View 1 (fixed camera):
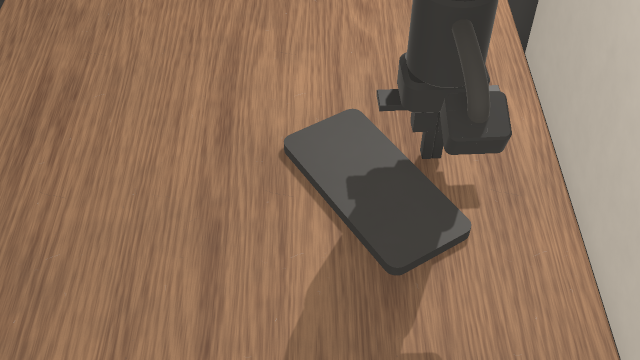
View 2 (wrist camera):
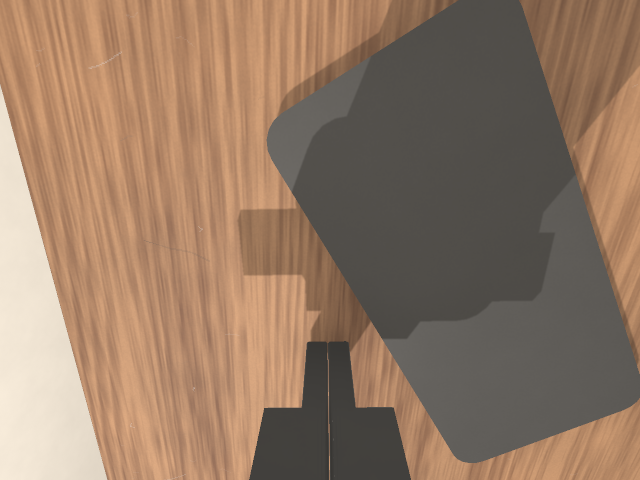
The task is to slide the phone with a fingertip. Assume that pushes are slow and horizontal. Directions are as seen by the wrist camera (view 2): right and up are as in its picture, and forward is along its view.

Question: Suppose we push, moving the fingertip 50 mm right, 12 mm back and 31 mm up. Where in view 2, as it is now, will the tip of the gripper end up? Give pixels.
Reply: (467, 278)

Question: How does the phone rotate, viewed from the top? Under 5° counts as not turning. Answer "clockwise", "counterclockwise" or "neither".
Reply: neither

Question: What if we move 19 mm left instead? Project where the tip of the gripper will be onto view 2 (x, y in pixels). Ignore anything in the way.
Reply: (281, 352)
